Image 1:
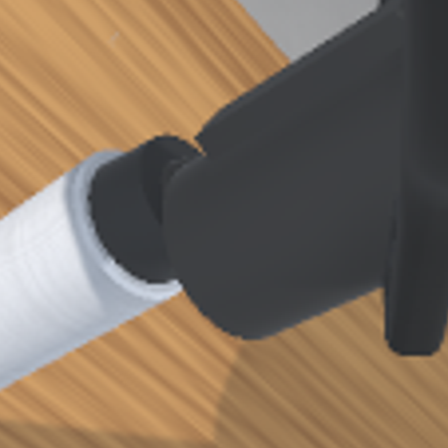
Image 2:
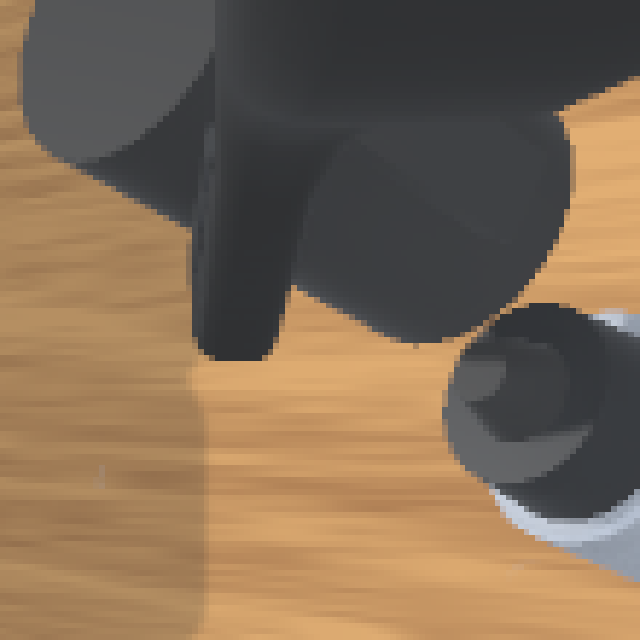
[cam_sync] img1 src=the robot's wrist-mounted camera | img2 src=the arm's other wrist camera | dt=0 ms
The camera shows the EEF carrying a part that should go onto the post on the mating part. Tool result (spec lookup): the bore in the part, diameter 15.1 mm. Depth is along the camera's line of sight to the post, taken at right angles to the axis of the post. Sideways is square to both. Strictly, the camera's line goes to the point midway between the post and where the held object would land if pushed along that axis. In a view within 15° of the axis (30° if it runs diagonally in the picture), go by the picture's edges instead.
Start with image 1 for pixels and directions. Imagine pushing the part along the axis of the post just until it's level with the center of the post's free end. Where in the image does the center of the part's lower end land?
(214, 260)
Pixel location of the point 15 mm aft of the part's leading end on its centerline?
(347, 190)
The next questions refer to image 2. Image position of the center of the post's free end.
(479, 369)
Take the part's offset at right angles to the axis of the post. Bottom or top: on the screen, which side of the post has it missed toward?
top
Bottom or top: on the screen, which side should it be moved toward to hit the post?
bottom
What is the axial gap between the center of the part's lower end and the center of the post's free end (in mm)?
2.1
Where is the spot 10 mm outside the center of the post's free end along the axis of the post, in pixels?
(386, 320)
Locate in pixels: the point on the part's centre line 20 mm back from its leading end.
(255, 87)
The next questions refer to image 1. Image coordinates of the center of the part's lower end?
(229, 252)
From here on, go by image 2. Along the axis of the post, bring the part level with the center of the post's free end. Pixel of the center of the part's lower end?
(474, 227)
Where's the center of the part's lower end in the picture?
(456, 216)
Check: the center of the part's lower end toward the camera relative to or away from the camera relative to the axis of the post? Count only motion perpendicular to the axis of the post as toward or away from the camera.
Away
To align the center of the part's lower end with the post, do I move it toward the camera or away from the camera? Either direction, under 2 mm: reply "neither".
Toward
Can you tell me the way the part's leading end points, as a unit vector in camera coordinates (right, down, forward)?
[0.74, 0.22, 0.64]
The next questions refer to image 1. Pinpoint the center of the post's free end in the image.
(220, 172)
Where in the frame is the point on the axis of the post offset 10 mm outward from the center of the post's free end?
(291, 128)
